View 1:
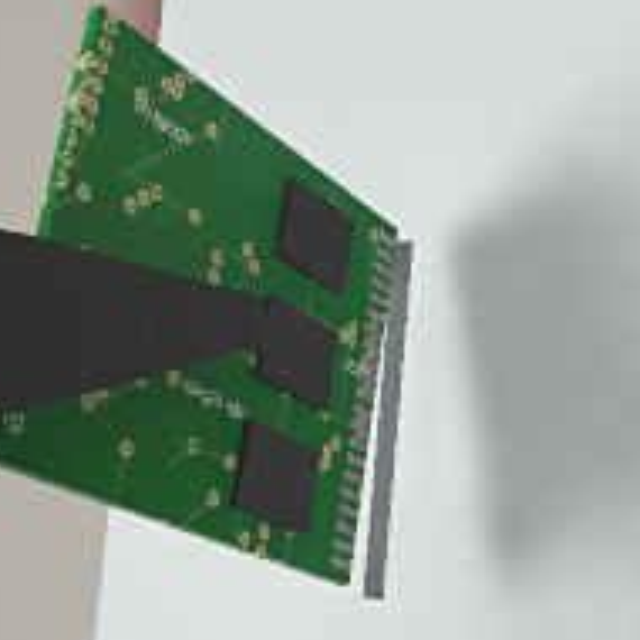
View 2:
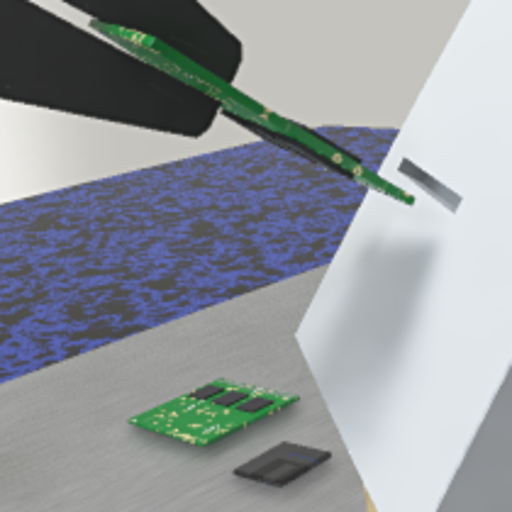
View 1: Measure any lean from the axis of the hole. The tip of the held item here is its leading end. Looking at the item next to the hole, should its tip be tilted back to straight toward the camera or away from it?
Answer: Its tip should be tilted back away from the camera.
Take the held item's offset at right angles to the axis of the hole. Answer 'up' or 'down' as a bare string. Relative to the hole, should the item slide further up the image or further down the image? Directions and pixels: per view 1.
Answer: down
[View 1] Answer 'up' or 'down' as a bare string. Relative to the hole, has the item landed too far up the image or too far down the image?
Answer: up
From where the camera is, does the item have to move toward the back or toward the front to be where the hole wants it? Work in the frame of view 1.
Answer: back
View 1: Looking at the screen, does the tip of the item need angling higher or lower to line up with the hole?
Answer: Higher
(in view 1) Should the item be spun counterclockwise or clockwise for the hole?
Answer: Clockwise
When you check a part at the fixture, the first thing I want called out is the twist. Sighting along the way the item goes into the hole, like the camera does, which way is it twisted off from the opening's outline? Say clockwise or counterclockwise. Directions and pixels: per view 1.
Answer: counterclockwise
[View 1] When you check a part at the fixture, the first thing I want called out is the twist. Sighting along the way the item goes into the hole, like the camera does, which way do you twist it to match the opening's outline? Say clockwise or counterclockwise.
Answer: clockwise
